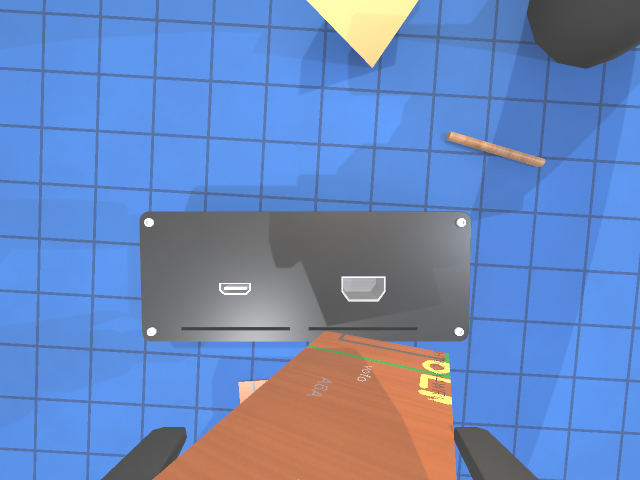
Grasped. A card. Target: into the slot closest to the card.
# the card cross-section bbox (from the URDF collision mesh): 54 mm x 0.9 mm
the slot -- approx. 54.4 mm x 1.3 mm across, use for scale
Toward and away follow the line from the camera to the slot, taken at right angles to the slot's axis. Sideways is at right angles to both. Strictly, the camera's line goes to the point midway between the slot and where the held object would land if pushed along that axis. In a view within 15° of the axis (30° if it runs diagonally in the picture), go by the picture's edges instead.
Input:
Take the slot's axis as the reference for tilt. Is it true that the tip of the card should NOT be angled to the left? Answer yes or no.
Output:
no

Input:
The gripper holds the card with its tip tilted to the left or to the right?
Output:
The tip is tilted to the right.

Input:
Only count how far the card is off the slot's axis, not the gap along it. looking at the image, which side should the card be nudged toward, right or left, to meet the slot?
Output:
left

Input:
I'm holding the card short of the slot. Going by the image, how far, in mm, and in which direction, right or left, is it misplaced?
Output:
4.8 mm, right

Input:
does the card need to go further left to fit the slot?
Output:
yes
